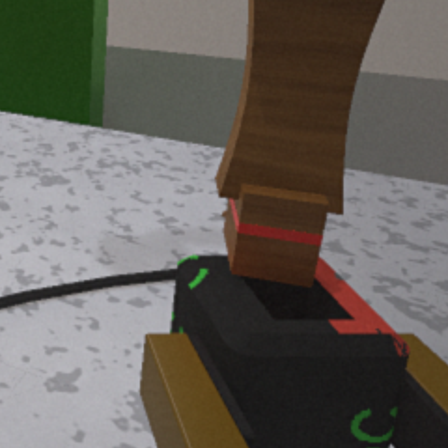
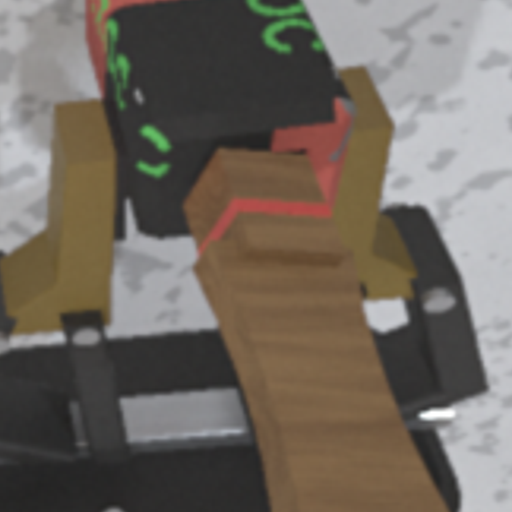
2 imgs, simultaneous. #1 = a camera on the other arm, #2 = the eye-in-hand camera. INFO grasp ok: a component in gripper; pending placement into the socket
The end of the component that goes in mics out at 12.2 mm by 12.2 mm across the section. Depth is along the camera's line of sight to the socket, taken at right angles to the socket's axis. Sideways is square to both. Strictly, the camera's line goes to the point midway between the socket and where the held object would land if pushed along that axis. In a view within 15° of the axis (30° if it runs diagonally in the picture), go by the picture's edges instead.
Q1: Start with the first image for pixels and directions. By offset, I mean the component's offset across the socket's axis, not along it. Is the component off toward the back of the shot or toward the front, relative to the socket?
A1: Toward the back
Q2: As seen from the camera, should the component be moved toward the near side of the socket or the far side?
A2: near
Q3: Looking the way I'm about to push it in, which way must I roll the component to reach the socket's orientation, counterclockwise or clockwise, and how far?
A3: Counterclockwise, 17°.
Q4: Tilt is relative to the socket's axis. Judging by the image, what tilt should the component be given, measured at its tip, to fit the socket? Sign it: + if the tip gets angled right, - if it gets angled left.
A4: 2°
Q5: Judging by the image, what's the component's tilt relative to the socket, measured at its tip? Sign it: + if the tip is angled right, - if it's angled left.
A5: -2°
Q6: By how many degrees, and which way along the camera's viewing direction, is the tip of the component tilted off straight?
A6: 3° away from the camera
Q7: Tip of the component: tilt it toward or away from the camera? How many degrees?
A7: Toward, 3°
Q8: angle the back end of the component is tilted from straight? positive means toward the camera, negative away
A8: +3°
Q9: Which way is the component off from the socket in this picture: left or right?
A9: left
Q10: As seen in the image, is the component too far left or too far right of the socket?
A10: Too far left
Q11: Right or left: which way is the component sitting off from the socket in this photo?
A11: left
